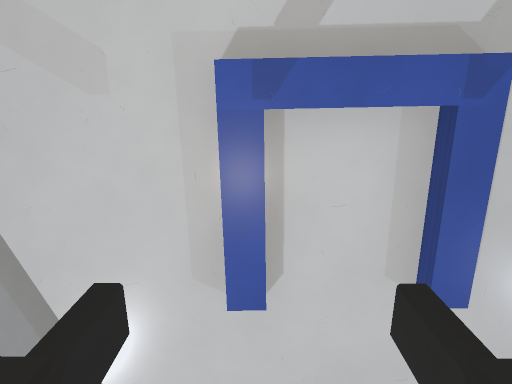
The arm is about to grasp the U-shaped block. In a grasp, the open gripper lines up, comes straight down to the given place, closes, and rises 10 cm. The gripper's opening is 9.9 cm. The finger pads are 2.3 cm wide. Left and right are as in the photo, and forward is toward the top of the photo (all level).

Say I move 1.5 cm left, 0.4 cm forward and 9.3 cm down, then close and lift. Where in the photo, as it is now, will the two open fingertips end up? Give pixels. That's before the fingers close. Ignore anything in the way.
(162, 214) and (310, 214)

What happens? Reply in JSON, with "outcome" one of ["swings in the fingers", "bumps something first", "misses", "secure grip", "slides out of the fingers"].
{"outcome": "secure grip"}

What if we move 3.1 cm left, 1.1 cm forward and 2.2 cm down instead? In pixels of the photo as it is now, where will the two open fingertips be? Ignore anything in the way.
(76, 253) and (302, 253)

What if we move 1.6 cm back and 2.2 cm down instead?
(152, 307) and (366, 307)

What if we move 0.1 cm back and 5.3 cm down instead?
(168, 247) and (350, 248)

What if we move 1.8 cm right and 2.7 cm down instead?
(192, 270) and (406, 270)
